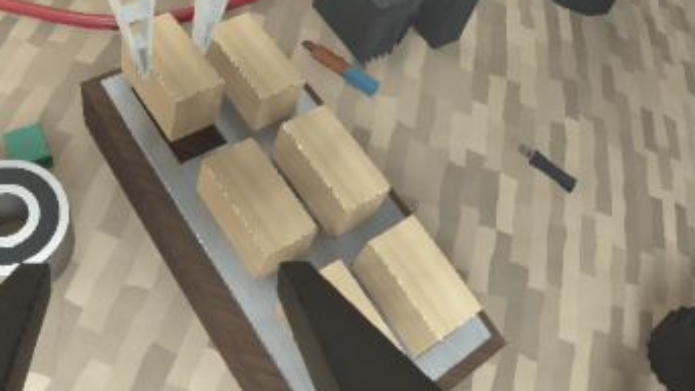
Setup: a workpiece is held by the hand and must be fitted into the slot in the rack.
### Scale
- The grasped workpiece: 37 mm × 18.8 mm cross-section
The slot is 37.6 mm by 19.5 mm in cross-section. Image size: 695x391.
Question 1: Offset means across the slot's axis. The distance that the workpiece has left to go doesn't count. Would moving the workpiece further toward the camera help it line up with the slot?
Yes
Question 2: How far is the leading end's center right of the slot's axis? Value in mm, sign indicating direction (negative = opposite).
-4.3
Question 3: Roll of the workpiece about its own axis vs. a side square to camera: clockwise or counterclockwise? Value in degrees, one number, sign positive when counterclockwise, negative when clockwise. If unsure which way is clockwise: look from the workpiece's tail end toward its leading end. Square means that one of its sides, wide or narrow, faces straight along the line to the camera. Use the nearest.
+35
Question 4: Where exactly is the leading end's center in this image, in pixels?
(167, 95)
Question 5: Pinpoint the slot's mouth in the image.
(178, 114)
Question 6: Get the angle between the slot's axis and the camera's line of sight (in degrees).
37
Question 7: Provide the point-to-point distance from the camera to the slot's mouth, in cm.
23.0 cm
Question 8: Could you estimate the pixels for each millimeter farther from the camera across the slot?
2.2
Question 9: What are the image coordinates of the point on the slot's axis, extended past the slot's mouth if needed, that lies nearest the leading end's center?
(178, 111)
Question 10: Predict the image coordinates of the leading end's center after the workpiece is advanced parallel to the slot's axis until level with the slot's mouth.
(167, 98)
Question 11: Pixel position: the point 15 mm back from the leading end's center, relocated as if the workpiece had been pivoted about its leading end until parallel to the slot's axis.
(169, 68)
